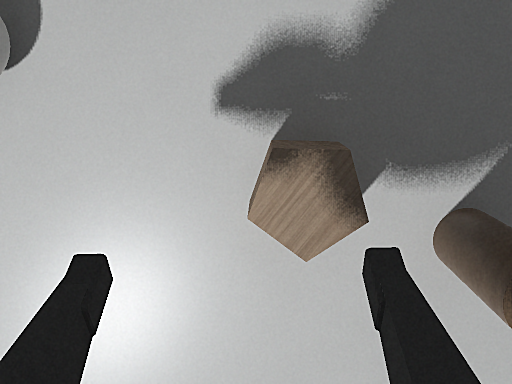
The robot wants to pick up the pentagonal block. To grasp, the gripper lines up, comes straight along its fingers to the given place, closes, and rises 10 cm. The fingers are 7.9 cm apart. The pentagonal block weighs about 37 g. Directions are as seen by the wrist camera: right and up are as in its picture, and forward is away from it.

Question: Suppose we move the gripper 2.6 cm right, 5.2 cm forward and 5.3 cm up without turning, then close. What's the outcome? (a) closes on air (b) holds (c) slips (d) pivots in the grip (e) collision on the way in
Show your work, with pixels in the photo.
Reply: Open fingertips: [208, 122] and [398, 117]
Their height above the table: 3.2 cm
Way in: clear.
Between the pads: nothing. They close 0.4 cm to the side of it.
Answer: a

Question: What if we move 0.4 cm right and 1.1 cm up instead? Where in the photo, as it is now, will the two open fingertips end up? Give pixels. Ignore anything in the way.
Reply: [121, 231] and [374, 226]
